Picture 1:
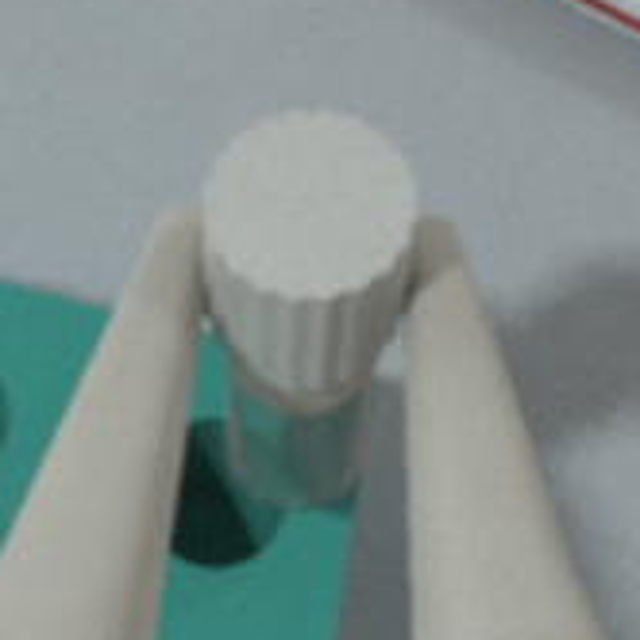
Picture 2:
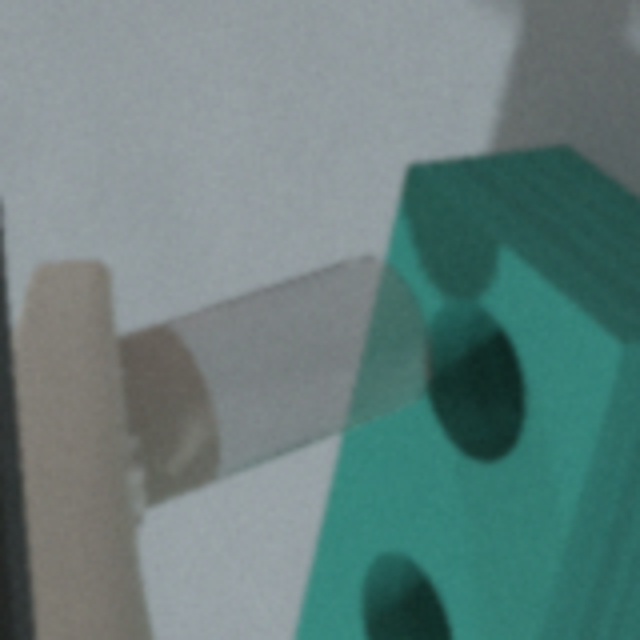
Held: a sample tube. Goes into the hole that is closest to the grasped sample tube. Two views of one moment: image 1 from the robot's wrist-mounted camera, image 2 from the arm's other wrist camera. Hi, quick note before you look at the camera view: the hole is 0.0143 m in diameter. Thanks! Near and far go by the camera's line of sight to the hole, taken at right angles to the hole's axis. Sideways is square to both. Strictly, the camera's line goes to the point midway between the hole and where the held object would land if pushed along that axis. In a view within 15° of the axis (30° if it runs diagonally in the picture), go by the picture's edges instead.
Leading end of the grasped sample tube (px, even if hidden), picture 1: (296, 444)
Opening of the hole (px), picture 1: (216, 490)
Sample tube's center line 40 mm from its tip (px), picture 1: (309, 224)
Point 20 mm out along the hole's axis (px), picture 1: (253, 403)
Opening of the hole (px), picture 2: (472, 380)
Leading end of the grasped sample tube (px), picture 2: (391, 326)
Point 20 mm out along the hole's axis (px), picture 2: (288, 419)
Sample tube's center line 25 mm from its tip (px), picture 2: (138, 419)
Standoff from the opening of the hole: 9.0 mm
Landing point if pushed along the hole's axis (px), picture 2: (471, 311)
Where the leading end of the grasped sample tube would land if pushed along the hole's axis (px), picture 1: (278, 481)

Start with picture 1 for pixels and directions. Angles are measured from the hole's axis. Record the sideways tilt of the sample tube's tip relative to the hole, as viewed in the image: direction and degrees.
Right, 10°

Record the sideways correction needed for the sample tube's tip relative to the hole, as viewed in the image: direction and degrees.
Left, 10°

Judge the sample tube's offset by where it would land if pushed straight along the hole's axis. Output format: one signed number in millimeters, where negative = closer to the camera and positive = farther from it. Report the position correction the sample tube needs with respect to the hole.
-3.4

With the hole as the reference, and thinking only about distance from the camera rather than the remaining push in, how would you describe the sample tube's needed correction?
Closer to the camera

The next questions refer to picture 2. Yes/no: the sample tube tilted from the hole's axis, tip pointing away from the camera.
No

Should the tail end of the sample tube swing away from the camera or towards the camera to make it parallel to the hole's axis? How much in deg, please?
Towards, 6°
